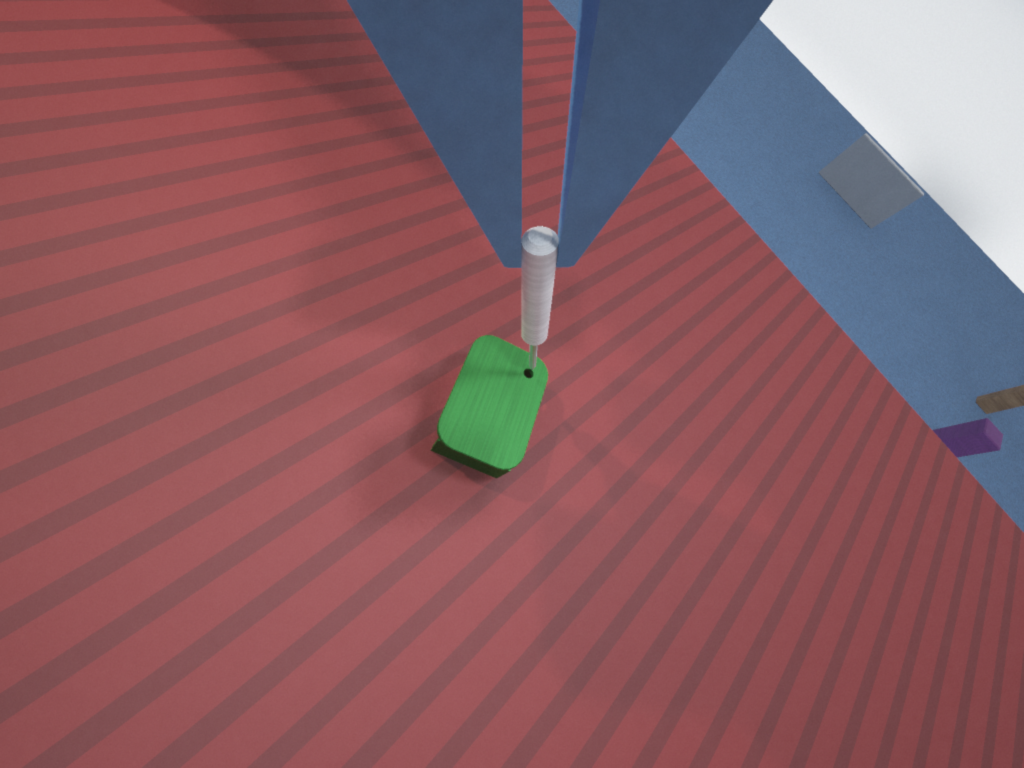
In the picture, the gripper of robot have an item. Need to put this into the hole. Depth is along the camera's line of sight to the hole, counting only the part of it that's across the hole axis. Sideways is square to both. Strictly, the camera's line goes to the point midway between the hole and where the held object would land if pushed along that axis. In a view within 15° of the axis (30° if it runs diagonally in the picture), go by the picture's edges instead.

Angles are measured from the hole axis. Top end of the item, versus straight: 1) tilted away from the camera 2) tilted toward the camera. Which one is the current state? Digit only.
2
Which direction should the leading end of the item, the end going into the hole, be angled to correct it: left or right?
left
